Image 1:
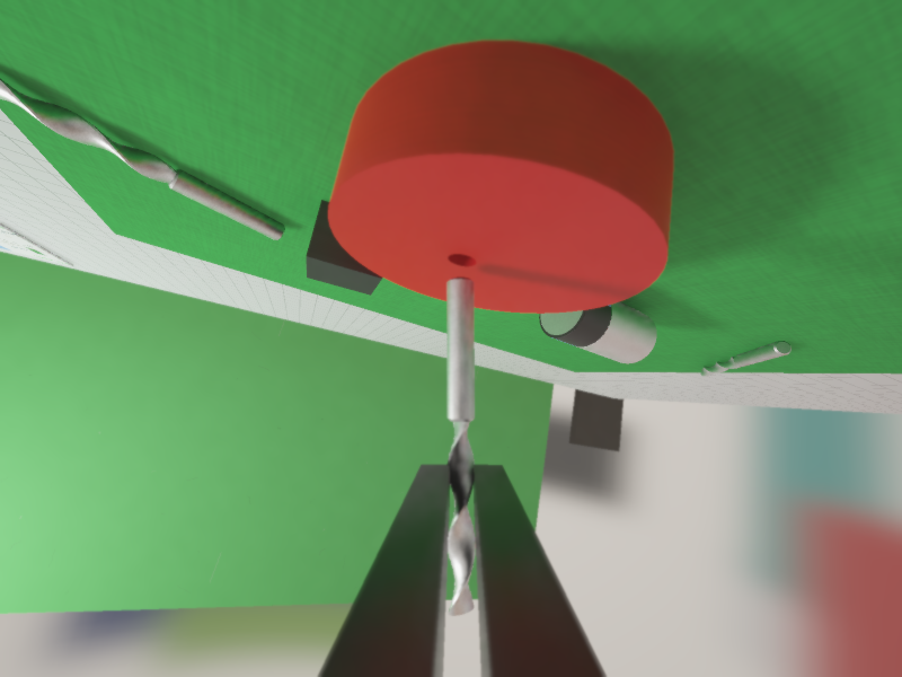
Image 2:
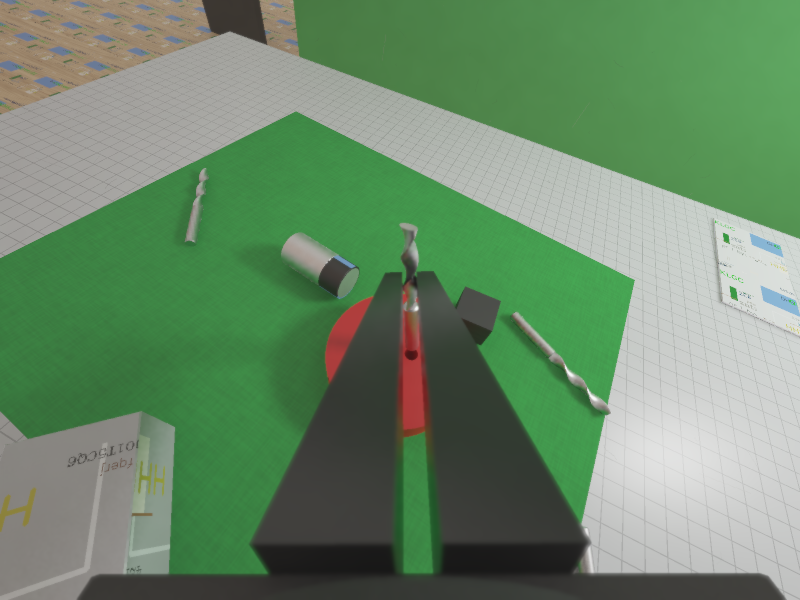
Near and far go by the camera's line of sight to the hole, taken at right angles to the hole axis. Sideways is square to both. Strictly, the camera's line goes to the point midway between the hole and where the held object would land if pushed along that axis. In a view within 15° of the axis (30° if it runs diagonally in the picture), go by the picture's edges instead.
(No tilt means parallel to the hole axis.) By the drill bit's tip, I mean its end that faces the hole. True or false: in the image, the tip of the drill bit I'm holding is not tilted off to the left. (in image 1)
False
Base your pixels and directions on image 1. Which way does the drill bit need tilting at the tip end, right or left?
Right
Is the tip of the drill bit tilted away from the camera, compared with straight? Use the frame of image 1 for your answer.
No
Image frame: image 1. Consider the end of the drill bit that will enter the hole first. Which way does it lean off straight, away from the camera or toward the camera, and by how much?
Toward the camera, 5°
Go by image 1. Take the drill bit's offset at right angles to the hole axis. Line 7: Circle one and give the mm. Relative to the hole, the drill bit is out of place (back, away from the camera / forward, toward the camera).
Back, away from the camera, 3 mm
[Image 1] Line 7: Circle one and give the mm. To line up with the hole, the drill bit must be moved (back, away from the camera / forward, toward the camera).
Forward, toward the camera, 3 mm
